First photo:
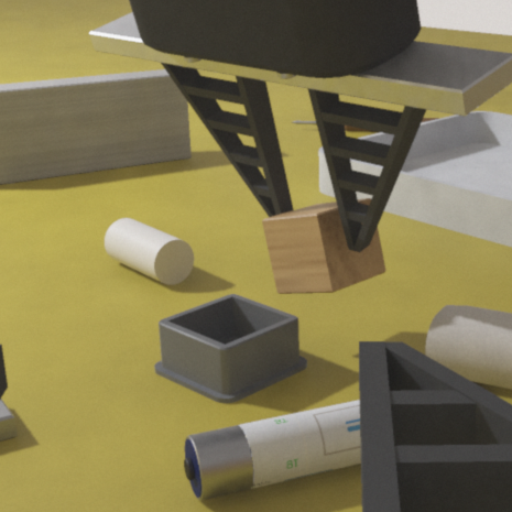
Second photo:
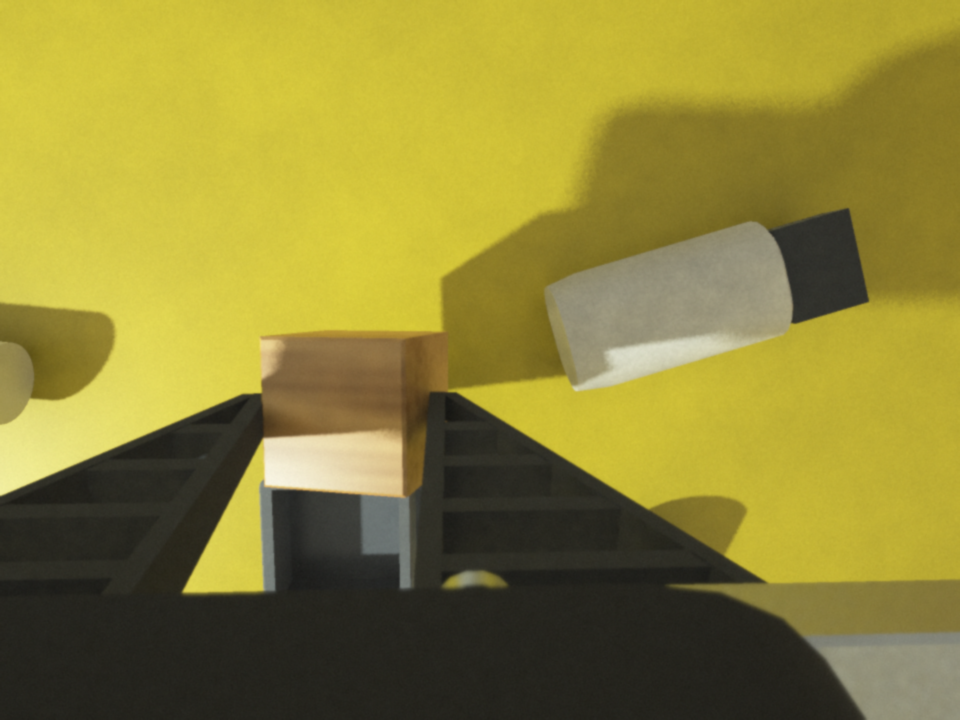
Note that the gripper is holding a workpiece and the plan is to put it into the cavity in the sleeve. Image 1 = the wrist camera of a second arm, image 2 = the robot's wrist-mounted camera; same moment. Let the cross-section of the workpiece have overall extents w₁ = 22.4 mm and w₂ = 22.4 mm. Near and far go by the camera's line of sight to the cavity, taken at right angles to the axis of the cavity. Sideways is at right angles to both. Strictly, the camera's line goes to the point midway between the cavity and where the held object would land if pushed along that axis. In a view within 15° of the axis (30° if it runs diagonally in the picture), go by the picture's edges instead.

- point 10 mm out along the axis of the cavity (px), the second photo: (326, 573)
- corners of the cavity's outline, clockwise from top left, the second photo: (271, 489), (398, 488), (400, 607), (276, 610)
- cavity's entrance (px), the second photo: (336, 549)
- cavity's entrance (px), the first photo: (228, 319)
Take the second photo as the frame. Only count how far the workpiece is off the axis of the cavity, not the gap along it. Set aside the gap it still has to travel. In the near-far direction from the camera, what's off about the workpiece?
It's too near the camera.
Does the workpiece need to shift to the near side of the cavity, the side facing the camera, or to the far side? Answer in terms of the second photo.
far
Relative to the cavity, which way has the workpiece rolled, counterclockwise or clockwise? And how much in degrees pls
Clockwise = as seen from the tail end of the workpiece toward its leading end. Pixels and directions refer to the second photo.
0°
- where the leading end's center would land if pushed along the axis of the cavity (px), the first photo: (332, 297)
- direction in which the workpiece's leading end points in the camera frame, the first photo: [0.19, 0.97, 0.18]
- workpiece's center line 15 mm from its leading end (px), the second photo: (351, 408)
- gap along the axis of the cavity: 4.4 mm
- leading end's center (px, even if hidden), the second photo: (387, 394)
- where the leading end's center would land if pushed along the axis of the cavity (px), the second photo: (390, 390)
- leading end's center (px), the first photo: (332, 283)
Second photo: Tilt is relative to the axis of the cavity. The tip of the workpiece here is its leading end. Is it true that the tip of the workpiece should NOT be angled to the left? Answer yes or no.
no
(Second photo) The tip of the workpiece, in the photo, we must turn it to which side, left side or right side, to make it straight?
left
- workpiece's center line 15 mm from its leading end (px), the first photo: (321, 232)
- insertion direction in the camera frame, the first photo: [-0.01, 0.93, 0.37]
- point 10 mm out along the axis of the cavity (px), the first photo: (227, 285)
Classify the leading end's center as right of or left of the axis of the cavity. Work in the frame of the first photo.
right
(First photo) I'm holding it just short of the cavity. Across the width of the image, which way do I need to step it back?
To the left.
